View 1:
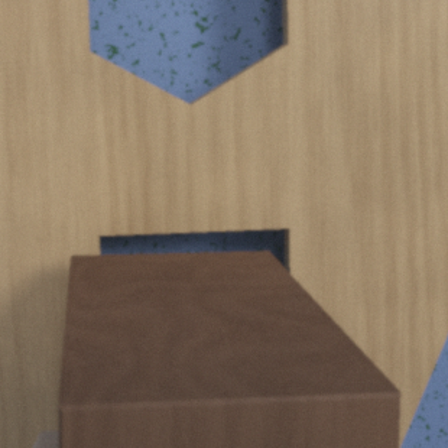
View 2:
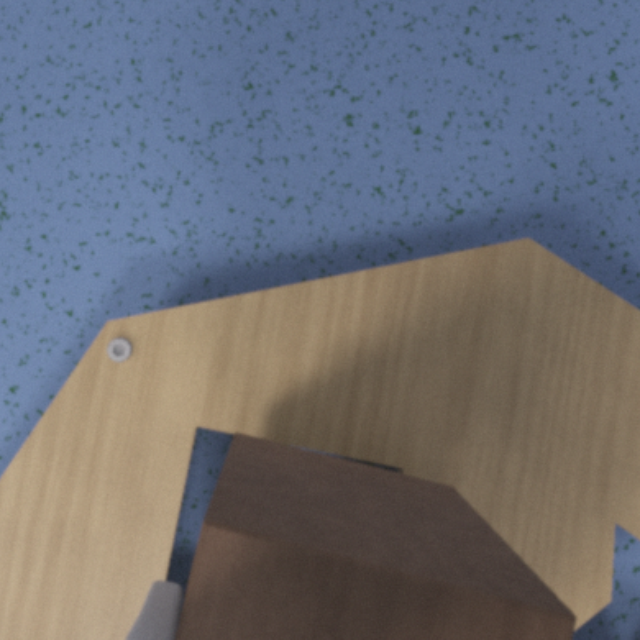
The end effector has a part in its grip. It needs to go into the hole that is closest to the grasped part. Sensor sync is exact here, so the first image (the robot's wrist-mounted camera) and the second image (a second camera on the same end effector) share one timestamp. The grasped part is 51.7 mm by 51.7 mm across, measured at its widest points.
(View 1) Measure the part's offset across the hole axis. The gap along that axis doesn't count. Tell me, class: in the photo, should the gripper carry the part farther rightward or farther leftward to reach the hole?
It should carry it farther rightward.

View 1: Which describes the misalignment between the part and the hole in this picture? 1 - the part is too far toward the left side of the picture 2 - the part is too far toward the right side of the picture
1

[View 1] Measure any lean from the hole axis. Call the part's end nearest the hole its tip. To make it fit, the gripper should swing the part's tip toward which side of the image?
Right

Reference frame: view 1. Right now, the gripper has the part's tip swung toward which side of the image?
Left

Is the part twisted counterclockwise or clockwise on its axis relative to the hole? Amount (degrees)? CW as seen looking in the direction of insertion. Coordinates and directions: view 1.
clockwise, 2 deg
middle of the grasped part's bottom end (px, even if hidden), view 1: (170, 348)
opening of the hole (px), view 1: (196, 324)
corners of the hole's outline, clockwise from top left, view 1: (98, 235), (289, 228), (292, 410), (106, 419)
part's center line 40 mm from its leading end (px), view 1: (197, 444)
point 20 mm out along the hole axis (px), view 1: (207, 360)
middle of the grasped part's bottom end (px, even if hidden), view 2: (318, 569)
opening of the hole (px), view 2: (279, 554)
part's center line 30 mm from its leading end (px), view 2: (326, 628)
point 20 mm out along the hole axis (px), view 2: (284, 587)
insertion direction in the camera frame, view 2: [0.00, 0.08, 1.00]
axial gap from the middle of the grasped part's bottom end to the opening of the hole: 9.8 mm
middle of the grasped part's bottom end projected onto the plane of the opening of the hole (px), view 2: (314, 554)
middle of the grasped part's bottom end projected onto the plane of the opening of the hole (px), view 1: (167, 332)
